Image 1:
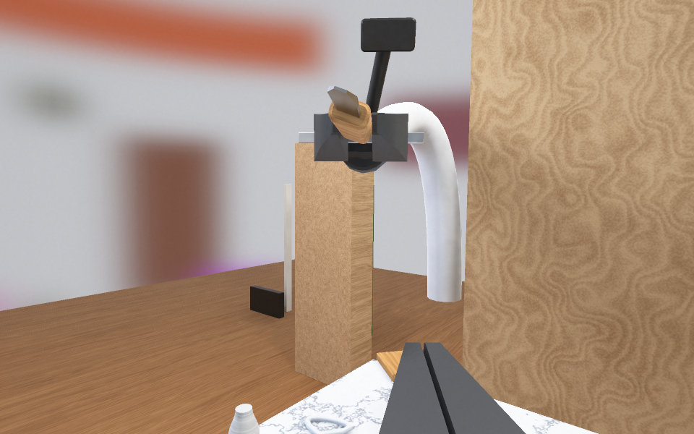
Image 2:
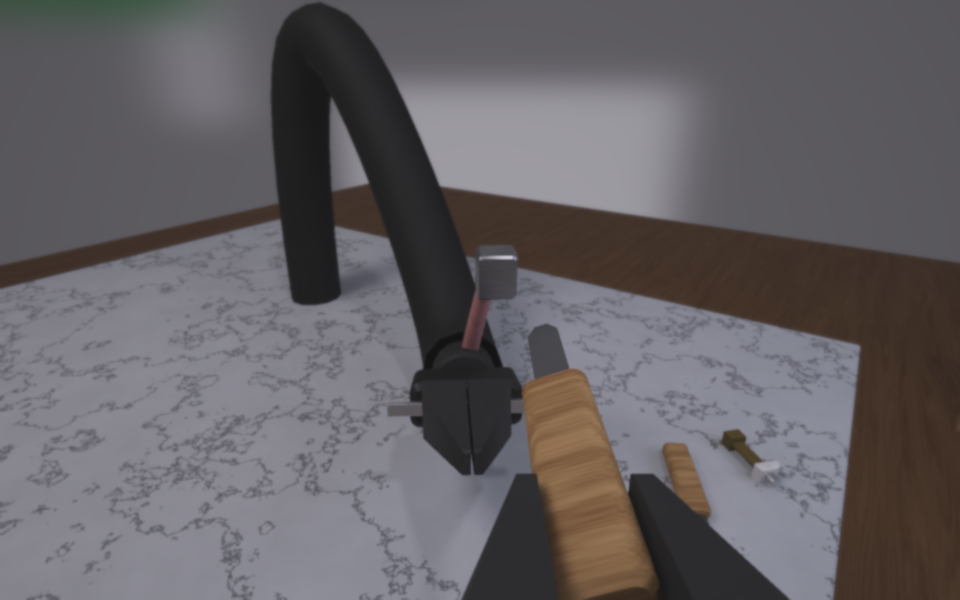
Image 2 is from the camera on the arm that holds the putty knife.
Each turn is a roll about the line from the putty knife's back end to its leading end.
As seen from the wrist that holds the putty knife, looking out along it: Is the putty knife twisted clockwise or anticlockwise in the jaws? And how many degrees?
19° anticlockwise
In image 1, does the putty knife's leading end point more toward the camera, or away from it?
Toward
